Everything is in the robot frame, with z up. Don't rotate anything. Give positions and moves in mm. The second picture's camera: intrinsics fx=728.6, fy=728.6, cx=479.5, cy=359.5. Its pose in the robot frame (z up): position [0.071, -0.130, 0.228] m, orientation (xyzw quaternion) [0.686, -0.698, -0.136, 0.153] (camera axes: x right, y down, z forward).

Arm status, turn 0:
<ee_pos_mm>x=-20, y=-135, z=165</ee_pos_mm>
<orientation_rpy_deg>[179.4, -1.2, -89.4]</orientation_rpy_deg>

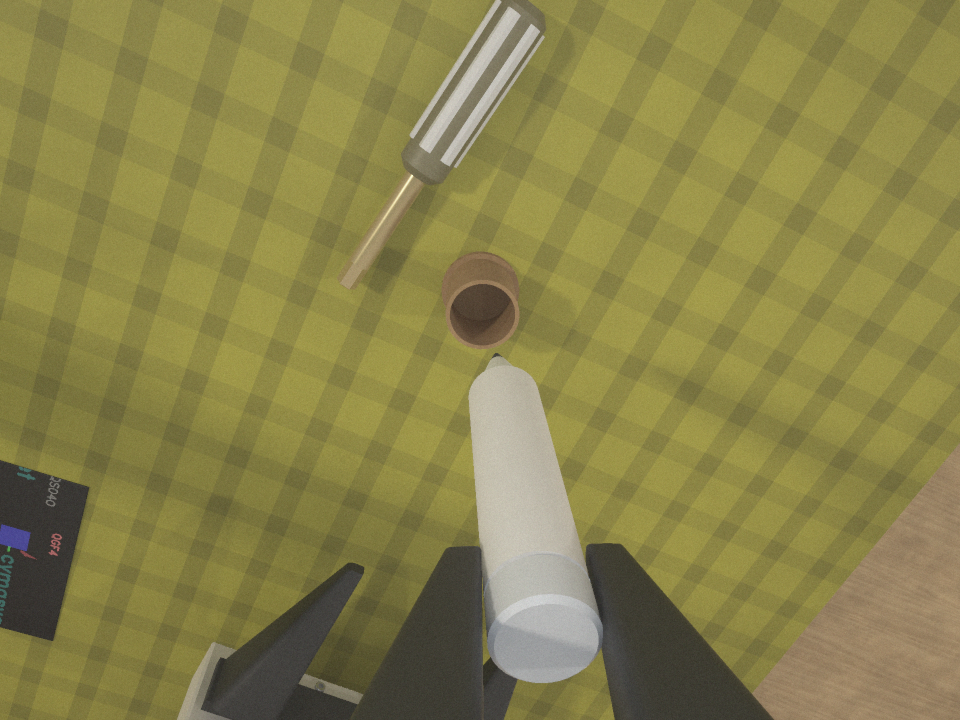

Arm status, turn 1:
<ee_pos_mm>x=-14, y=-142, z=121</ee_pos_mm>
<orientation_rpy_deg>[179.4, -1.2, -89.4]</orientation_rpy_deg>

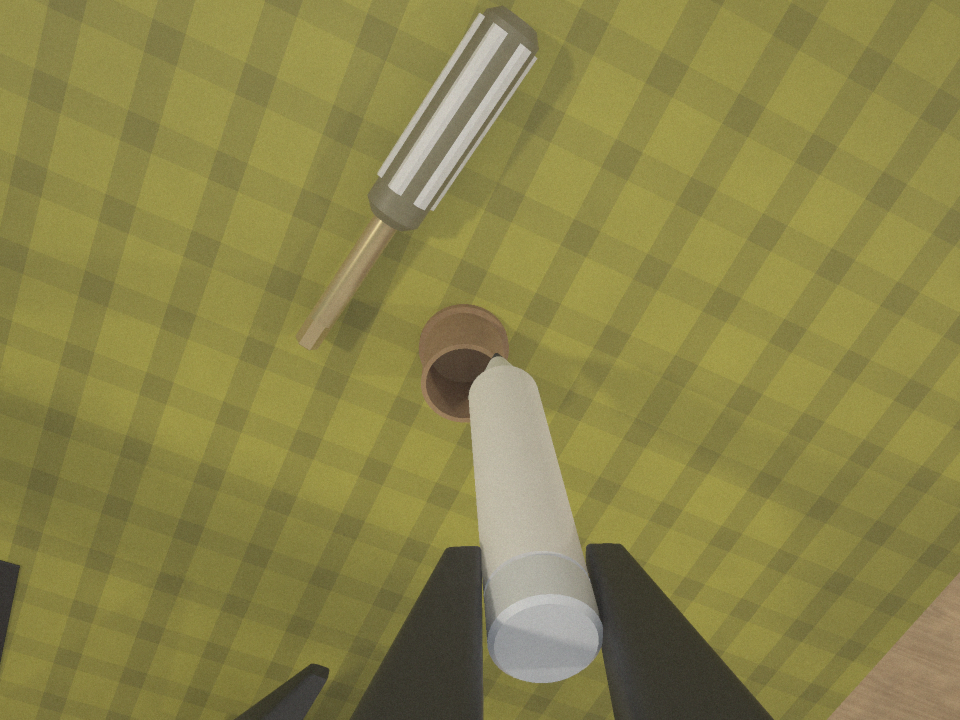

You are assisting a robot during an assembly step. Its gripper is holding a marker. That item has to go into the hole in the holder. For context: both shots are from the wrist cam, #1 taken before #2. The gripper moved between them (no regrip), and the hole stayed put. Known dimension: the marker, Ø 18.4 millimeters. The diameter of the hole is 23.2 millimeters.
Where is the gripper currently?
x=-14, y=-142, z=121
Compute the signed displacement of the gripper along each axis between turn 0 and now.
x=6, y=-7, z=-44
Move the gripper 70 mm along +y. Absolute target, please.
x=-14, y=-72, z=121
